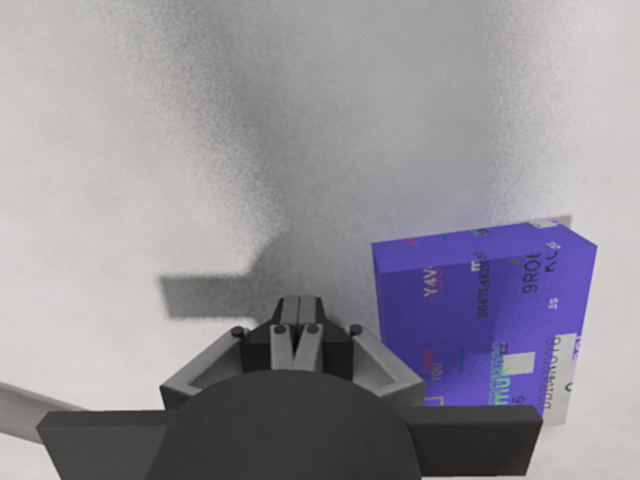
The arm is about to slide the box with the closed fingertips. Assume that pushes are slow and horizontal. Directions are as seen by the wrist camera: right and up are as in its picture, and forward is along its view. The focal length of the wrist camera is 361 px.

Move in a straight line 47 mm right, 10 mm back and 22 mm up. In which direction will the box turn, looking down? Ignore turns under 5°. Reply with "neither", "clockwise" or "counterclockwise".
clockwise
